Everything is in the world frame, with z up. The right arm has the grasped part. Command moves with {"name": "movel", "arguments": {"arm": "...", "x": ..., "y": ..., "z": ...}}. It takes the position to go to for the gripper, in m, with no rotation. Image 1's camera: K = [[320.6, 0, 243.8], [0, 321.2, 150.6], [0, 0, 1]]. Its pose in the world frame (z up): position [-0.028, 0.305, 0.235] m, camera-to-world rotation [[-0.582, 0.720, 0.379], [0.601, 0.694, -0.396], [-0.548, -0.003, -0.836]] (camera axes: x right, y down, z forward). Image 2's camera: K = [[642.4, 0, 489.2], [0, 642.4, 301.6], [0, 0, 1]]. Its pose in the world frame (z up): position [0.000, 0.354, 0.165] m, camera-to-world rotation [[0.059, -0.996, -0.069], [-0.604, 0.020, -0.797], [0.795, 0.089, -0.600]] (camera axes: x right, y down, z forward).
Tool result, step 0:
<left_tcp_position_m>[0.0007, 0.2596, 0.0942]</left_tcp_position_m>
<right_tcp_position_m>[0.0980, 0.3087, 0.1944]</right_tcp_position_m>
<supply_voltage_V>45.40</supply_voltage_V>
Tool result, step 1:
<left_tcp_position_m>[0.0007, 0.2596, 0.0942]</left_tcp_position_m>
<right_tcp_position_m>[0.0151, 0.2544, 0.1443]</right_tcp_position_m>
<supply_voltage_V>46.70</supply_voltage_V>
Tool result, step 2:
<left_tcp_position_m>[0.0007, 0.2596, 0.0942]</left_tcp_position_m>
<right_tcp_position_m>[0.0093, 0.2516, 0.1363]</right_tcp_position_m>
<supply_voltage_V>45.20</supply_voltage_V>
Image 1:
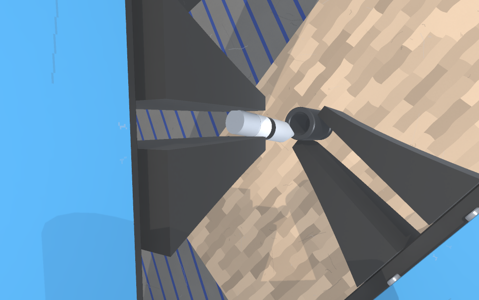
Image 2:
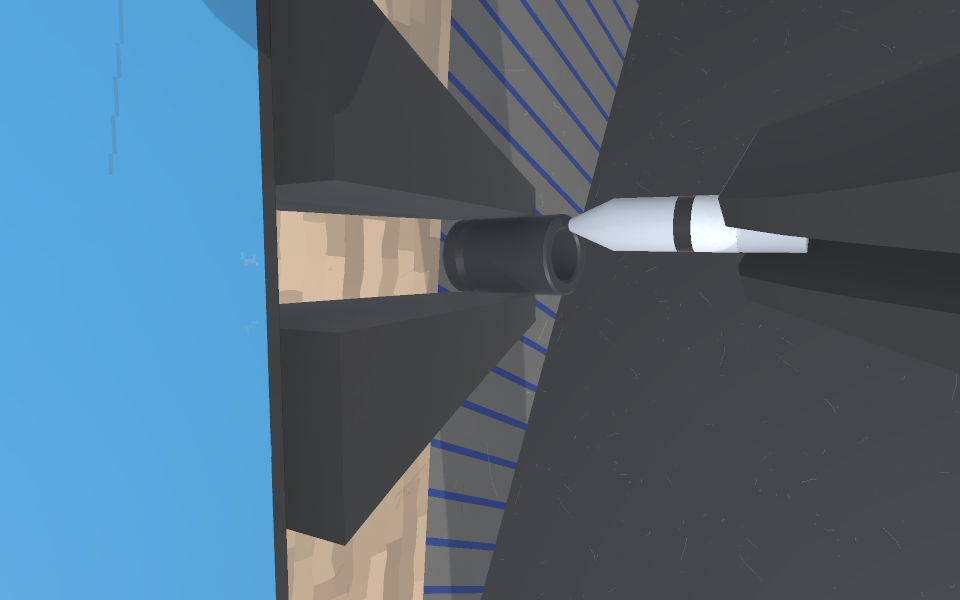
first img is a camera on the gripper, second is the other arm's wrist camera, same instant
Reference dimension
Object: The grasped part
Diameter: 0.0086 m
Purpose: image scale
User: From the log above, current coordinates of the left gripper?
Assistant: [0.0007, 0.2596, 0.0942]

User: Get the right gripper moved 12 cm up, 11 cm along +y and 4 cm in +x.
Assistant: {"name": "movel", "arguments": {"arm": "right", "x": 0.0493, "y": 0.3616, "z": 0.2563}}
